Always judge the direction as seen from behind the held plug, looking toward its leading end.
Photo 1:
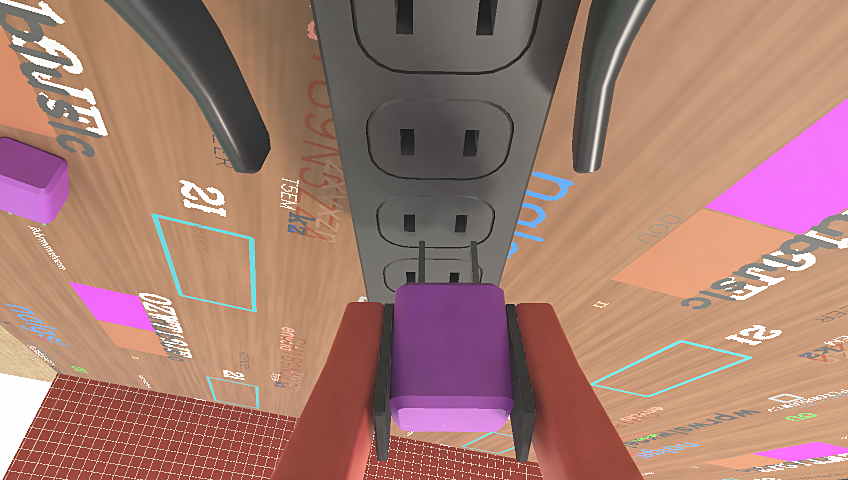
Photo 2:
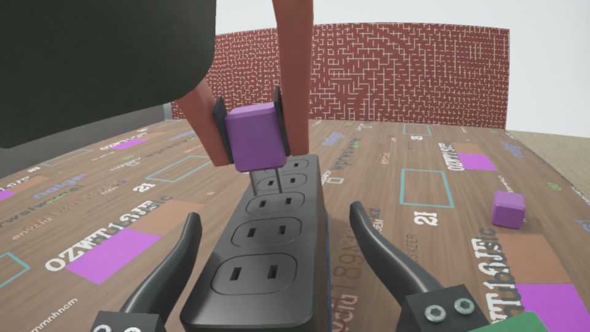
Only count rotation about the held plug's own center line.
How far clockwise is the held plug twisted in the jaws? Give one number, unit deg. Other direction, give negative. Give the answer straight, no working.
0.0
